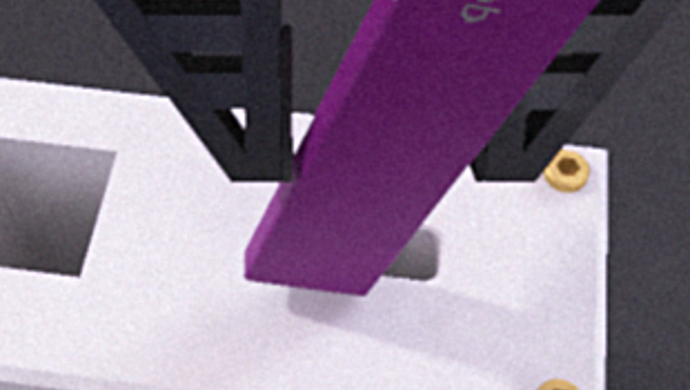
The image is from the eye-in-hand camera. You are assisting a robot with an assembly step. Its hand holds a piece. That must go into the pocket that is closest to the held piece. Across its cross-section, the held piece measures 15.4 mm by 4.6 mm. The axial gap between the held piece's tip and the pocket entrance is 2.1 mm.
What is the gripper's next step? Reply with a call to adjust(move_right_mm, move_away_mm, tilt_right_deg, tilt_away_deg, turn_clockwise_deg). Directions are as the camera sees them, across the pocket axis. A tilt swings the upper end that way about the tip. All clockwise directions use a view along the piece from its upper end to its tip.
adjust(7.5, 5.3, -16, 2, 8)
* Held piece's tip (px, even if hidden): [305, 274]
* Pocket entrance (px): [368, 246]
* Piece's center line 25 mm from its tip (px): [372, 170]
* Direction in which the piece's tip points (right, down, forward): [-0.28, 0.48, 0.83]
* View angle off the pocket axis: 29.8°
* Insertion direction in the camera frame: [0.00, 0.54, 0.84]
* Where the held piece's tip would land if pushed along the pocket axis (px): [305, 282]
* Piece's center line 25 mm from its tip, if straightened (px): [302, 155]
